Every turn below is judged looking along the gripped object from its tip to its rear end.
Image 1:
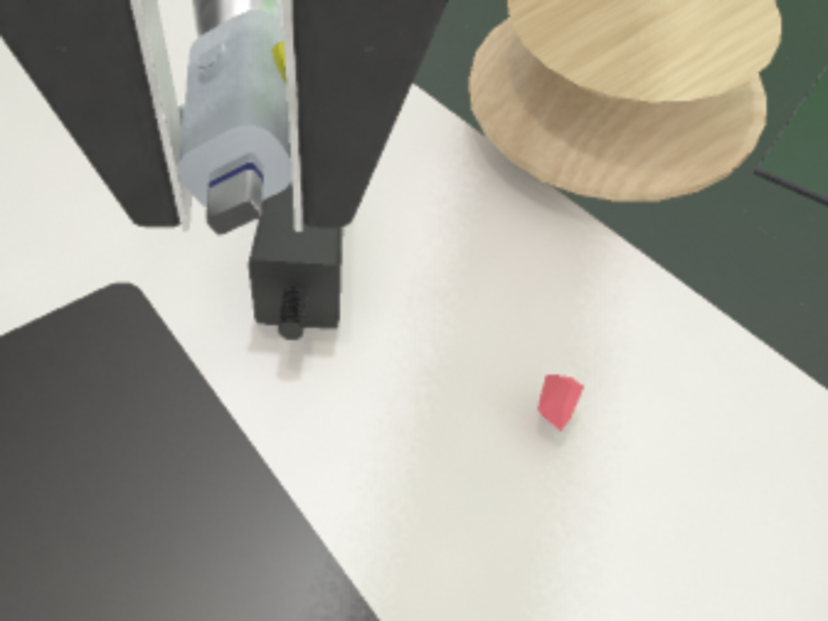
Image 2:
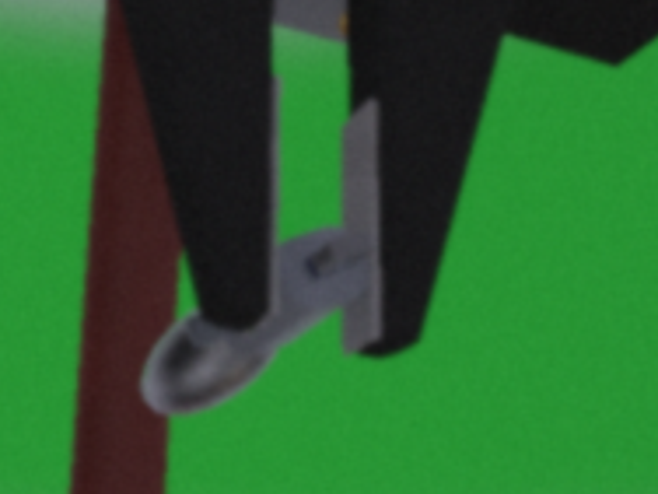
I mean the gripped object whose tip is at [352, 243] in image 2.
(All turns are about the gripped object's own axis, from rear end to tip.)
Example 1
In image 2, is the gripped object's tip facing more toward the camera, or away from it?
toward
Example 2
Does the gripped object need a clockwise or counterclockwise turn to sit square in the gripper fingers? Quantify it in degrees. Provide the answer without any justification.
clockwise, 29°
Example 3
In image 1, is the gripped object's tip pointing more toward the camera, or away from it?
toward
